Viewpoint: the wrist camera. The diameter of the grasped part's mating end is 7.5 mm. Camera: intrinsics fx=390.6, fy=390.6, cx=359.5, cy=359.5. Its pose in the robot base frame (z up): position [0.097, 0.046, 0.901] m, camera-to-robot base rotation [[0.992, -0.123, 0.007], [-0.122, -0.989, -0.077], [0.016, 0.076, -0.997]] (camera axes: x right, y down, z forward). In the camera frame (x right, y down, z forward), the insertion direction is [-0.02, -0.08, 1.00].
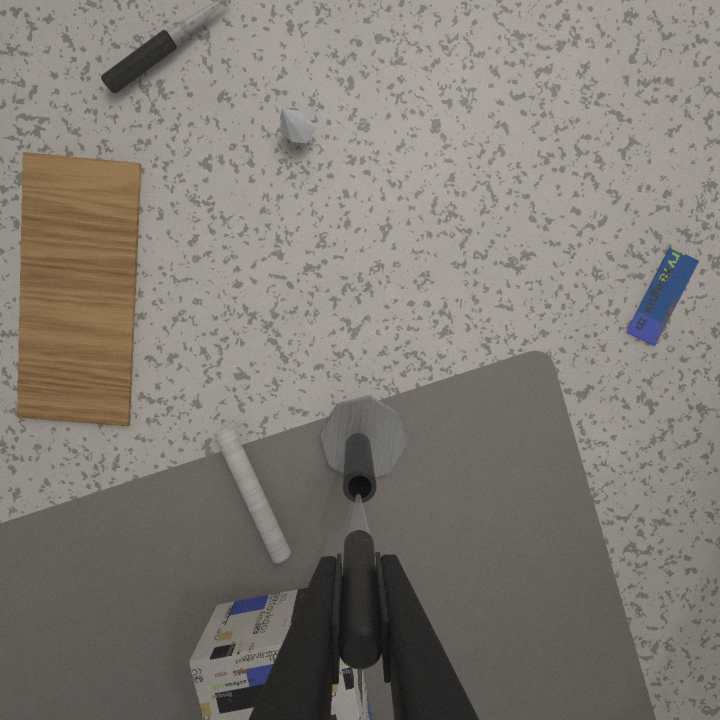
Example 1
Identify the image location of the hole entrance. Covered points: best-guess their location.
[359, 487]

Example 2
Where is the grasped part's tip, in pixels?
[358, 496]

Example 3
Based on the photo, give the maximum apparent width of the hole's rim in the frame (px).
24 px

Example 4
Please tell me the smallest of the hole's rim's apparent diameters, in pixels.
23 px

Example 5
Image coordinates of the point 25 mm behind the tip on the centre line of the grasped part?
[358, 526]

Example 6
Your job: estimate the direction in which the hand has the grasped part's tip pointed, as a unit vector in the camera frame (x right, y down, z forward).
[-0.01, -0.04, 1.00]

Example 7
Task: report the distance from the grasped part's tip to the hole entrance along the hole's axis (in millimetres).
7.2 mm

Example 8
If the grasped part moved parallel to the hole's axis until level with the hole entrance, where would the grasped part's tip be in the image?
[358, 488]

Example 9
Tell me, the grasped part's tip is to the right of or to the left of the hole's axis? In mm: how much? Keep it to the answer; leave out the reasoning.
Left, 0.6 mm

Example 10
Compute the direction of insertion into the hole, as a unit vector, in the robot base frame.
[0.00, 0.00, -1.00]

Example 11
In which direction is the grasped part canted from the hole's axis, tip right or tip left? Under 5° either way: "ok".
ok

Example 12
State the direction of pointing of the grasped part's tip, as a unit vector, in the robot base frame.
[0.00, -0.04, -1.00]

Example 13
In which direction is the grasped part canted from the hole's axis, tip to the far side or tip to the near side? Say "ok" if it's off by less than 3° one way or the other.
ok

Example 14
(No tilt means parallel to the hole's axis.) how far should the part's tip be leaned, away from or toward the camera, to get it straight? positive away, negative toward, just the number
-2°

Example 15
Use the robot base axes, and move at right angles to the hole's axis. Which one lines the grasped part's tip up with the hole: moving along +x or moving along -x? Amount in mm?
+x, 0.6 mm

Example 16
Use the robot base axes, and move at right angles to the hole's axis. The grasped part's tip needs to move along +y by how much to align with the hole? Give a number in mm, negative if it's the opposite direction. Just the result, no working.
+0.4

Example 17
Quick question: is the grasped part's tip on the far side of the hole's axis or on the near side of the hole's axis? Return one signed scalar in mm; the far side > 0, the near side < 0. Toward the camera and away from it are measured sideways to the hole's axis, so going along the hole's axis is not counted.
+0.4
